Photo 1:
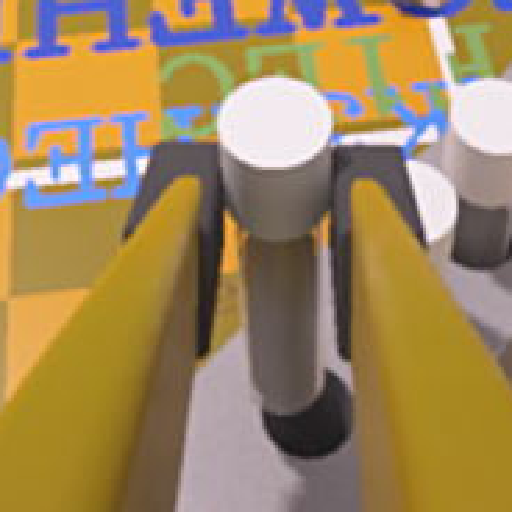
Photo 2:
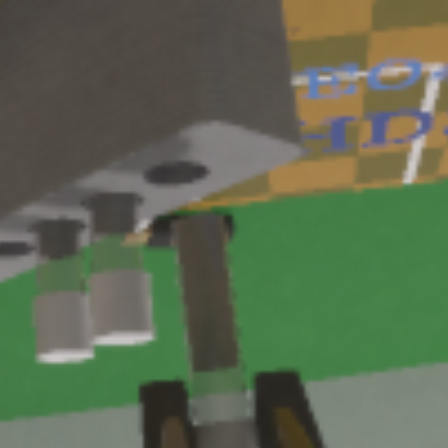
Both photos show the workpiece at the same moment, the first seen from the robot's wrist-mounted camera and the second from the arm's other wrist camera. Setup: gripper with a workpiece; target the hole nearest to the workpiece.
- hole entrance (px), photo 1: [308, 410]
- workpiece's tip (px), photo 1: [284, 380]
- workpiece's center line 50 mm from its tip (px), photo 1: [275, 121]
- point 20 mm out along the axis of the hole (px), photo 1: [310, 333]
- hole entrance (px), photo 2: [175, 174]
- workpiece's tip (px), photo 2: [197, 219]
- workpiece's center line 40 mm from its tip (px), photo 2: [223, 435]
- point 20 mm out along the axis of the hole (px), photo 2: [185, 276]
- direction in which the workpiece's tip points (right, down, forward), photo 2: [-0.11, -0.98, 0.15]
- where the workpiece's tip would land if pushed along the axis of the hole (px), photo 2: [193, 171]
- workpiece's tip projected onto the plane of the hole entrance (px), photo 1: [284, 415]
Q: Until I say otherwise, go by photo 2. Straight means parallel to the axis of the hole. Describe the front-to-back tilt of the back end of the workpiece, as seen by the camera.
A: Leaning away from the camera
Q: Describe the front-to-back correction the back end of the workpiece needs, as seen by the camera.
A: Leaning toward the camera
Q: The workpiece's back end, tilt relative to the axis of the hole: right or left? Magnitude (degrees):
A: right, 1.2°
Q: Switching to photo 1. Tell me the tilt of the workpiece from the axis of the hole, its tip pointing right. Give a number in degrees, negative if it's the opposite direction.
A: 1.5
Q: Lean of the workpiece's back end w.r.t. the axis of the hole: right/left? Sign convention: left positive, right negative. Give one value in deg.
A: 1.5
